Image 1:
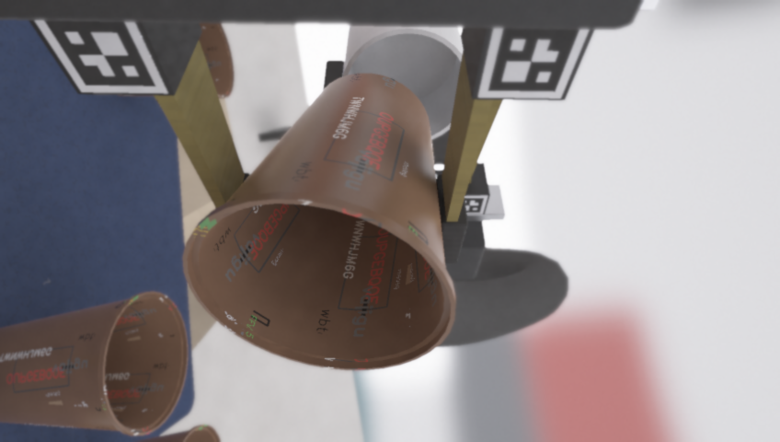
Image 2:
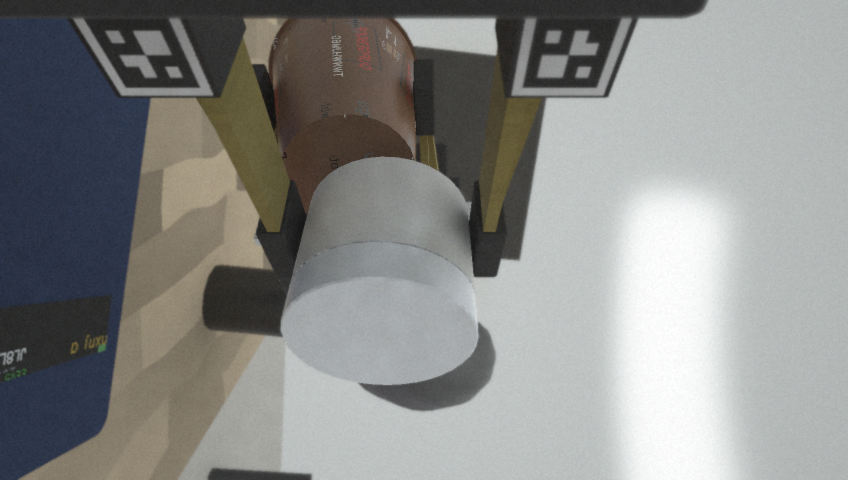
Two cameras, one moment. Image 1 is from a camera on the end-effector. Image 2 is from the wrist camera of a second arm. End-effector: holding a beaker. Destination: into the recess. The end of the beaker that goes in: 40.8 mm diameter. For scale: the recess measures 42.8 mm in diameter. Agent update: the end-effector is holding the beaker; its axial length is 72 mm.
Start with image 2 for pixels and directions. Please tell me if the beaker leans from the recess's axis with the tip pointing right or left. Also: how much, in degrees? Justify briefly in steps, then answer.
Tip at [349, 175]
50 mm back along its center line: [346, 99]
If it were straight, that would be at [364, 91]
The difference has a component of 17.1 px left
At about 2.67 px/mm, that's 17.1 / 2.67 = 6.4 mm
Its back end leans asin(6.4 / 50) = 7° that way, so its tip points right
Answer: Right, 7 degrees

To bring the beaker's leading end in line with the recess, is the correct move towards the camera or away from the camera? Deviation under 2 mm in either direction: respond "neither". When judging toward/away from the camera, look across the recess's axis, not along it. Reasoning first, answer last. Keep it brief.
Tip at [349, 175], recess at [389, 220]
Gap along the axis ≈ 14.7 mm
Pushed straight in, it lands at [343, 207]
Its miss has a component of 6.7 px towards the camera
Scale that way ≈ 2.49 px/mm
Offset = 6.7 / 2.49 = 2.7 mm
Answer: Away

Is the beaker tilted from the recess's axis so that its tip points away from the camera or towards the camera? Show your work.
Tip at [349, 175]
50 mm back along its center line: [346, 99]
If it were straight, that would be at [364, 91]
The difference has a component of 10.4 px away from the camera
At about 2.35 px/mm, that's 10.4 / 2.35 = 4.4 mm
Its back end leans asin(4.4 / 50) = 5° that way, so its tip points towards the camera
Answer: Towards

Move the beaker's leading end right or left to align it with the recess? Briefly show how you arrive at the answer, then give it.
Tip at [349, 175], recess at [389, 220]
Gap along the axis ≈ 14.7 mm
Pushed straight in, it lands at [343, 207]
Its miss has a component of 46.8 px left
Scale that way ≈ 3.5 px/mm
Offset = 46.8 / 3.5 = 13.4 mm
Answer: Right
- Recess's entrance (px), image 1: [406, 92]
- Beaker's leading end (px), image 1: [370, 129]
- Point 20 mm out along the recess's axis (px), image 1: [408, 126]
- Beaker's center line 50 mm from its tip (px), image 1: [339, 234]
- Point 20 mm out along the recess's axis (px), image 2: [392, 176]
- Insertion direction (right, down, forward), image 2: [0.00, 0.72, -0.69]
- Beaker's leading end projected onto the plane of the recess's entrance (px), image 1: [371, 105]
